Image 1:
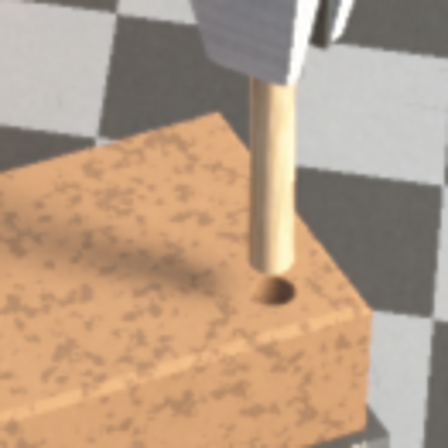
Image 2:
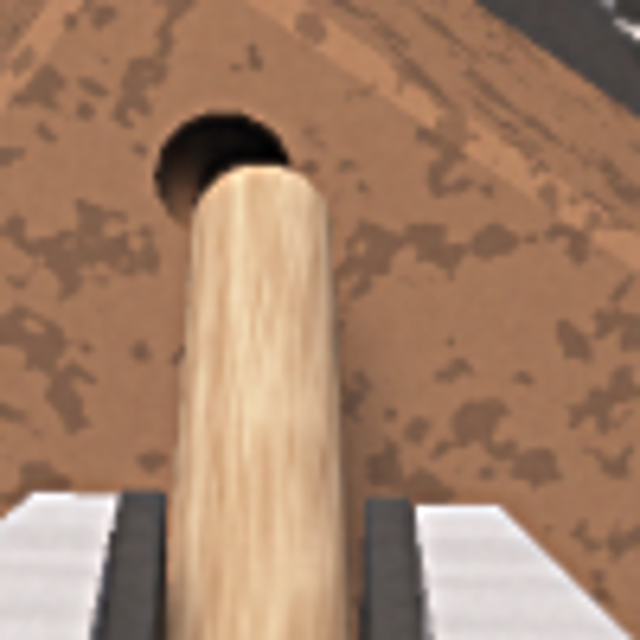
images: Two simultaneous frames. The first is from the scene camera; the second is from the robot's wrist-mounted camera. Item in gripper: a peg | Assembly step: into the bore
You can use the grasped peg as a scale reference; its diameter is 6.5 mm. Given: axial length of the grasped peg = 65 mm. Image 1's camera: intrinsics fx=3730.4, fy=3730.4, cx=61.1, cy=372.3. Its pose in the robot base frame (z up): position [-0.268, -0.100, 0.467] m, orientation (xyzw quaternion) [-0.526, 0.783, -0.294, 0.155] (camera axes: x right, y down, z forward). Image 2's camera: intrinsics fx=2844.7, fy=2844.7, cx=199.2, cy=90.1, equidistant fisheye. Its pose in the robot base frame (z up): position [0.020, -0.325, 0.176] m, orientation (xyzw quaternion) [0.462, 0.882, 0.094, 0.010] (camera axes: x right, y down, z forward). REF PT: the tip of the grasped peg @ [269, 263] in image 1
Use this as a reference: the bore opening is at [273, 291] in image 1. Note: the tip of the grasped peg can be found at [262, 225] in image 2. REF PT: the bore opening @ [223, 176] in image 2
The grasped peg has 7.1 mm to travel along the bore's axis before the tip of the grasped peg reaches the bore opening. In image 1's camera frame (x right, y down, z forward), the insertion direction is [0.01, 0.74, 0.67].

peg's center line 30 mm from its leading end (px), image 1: [272, 103]
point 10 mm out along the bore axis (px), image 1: [276, 240]
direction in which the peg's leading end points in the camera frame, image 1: [0.03, 0.74, 0.67]
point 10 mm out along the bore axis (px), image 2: [217, 251]
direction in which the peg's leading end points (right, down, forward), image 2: [0.02, -0.34, 0.94]
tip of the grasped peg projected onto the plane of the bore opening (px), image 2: [264, 173]
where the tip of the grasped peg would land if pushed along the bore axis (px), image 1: [268, 299]
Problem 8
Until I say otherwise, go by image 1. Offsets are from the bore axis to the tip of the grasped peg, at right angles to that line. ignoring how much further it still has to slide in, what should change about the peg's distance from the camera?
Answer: make it farther
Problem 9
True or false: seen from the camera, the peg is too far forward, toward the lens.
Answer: True
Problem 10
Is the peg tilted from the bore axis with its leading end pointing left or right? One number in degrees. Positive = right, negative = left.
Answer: 1.2
